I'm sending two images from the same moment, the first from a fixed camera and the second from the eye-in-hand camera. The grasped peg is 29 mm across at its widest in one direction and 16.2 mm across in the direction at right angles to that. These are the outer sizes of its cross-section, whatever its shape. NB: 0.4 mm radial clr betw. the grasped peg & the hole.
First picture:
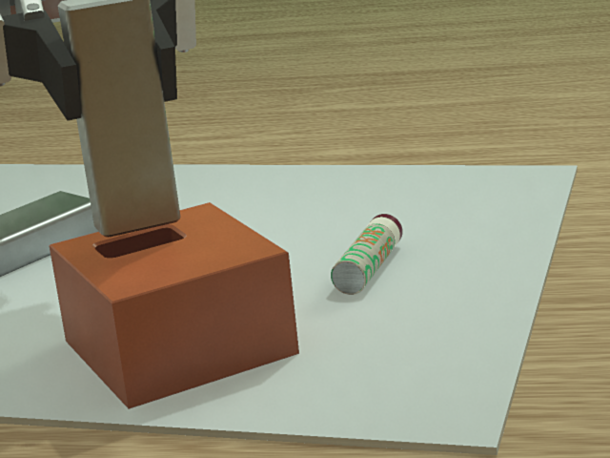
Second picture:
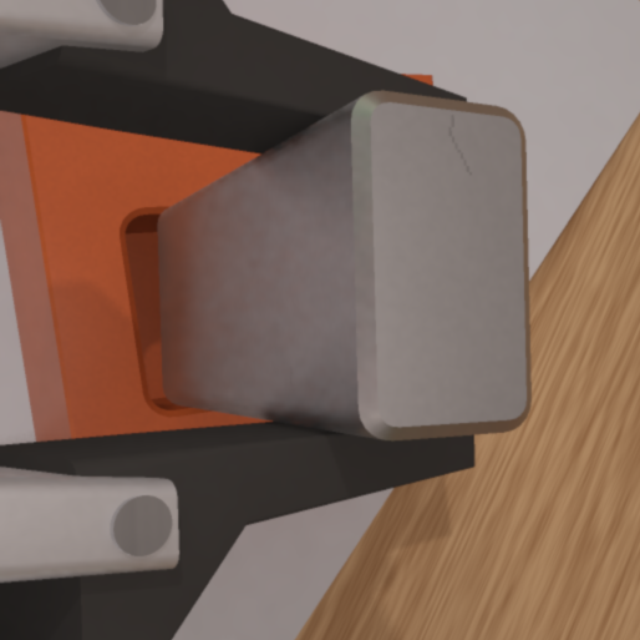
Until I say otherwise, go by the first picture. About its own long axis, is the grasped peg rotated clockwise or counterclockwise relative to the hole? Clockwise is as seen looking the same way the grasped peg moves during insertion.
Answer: Clockwise
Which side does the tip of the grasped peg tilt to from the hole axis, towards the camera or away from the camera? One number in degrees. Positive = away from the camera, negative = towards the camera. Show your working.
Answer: If it were straight, the grasped peg would be seen about 70° from end-on
It's seen about 72° from end-on
Its back end leans 72 - 70 = 2° away from the camera, so its tip points towards the camera
Answer: -2
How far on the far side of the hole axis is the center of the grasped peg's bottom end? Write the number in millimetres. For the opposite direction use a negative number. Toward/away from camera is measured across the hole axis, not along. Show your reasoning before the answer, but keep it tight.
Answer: The first picture: tip at (137, 224), hole at (139, 240)
The second picture: tip at (217, 306), hole at (197, 309)
Let g be the gap along the axis, d the offset away from the first picture's camera, and s the offset to the right in the first picture
s ≈ 0.4 mm
In the first picture it looks 5.7 mm out along the axis: 0.94 g + 0.35 d = 5.7
In the second picture it looks 2.7 mm out along the axis: 0.25 g - 0.9 d + 0.34 s = 2.7
Solving: g = 6.5 mm, d = -1.1 mm
Answer: -1.1
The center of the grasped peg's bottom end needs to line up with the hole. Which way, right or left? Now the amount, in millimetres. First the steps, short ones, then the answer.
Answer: Tip at (137, 224), hole at (139, 240)
Gap along the axis ≈ 6.5 mm
Pushed straight in, it lands at (140, 241)
Its miss has a component of 1.1 px right
Scale that way ≈ 2.82 px/mm
Offset = 1.1 / 2.82 = 0.4 mm
Answer: 0.4 mm left
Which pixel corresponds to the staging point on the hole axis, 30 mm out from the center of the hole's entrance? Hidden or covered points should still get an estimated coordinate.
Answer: (127, 161)
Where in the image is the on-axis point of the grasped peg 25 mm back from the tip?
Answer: (127, 157)
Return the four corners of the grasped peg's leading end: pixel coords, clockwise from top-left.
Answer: (96, 227), (168, 211), (179, 221), (106, 238)
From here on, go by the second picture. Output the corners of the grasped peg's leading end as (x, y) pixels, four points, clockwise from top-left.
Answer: (164, 214), (262, 220), (267, 393), (170, 397)
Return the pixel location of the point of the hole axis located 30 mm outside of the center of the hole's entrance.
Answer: (260, 300)
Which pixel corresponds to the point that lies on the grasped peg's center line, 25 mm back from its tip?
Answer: (264, 298)
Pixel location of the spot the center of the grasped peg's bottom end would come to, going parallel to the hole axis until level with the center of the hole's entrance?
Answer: (205, 308)
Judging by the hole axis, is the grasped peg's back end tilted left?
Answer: Yes
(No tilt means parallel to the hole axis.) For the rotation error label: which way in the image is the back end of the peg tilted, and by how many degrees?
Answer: Left, 2°
